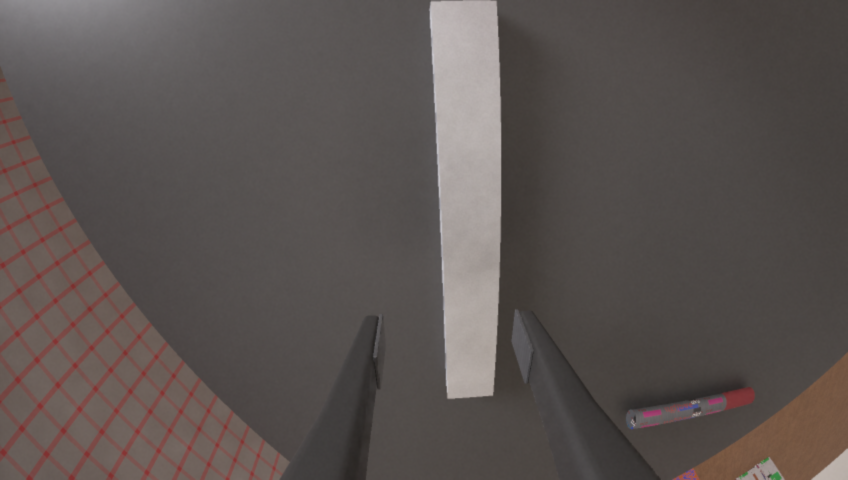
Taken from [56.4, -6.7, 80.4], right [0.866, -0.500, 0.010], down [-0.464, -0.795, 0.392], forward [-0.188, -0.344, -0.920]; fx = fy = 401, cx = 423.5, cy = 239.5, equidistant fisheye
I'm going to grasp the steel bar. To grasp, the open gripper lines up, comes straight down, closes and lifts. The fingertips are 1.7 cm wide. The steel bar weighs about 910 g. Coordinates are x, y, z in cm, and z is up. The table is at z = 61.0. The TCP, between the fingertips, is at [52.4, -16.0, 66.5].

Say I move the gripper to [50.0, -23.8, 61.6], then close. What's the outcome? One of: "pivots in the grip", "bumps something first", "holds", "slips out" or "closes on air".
pivots in the grip
